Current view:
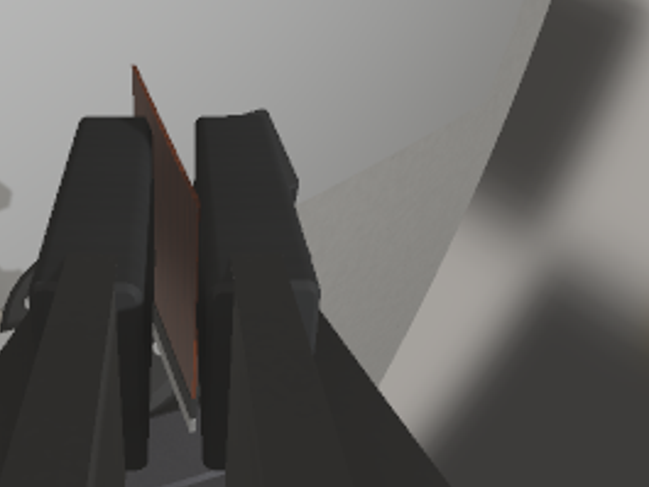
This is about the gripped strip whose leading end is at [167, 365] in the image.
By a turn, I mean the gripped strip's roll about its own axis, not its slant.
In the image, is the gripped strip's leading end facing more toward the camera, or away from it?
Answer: Away
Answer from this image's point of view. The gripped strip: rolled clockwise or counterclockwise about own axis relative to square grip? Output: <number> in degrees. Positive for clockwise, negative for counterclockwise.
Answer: -17
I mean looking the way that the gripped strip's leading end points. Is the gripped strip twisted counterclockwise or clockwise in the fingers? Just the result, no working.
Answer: Counterclockwise
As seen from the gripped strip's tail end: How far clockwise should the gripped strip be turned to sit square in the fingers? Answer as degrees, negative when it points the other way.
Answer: 17
